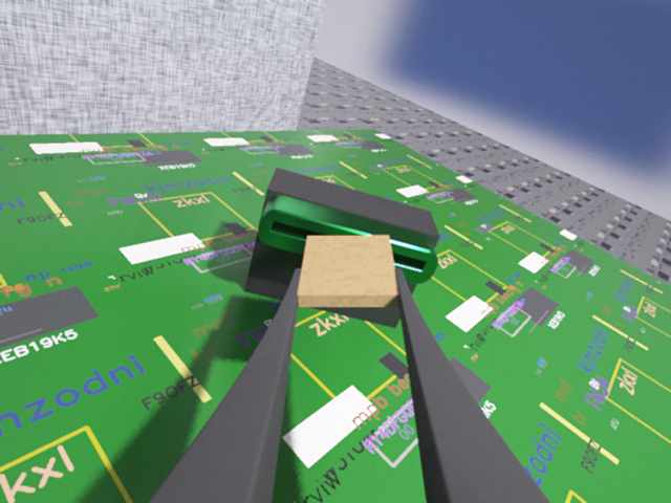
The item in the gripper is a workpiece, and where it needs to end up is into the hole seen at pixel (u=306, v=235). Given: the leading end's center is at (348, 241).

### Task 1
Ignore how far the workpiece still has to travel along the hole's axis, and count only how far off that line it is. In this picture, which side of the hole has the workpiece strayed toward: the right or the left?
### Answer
It has strayed toward the right.
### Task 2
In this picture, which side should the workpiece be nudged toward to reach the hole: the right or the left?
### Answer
It should be nudged toward the left.
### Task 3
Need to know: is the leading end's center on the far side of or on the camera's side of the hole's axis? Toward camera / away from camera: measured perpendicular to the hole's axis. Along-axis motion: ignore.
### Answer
Camera's side
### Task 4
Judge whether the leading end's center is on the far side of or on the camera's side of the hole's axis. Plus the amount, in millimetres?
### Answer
13.7 mm to the camera's side
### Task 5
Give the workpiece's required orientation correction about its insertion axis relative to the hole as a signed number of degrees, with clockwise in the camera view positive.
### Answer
17°
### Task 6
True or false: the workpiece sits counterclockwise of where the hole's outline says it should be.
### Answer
True.
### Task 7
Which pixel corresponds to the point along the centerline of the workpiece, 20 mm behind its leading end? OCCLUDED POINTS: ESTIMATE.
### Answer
(348, 262)
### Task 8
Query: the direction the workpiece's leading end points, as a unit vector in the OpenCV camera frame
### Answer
[0.02, -0.51, 0.86]
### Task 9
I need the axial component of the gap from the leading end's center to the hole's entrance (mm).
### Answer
26.1
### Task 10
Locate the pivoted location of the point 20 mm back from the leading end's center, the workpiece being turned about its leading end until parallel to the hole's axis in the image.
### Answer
(348, 262)
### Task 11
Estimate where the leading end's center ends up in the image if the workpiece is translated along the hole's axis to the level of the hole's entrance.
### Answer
(348, 217)
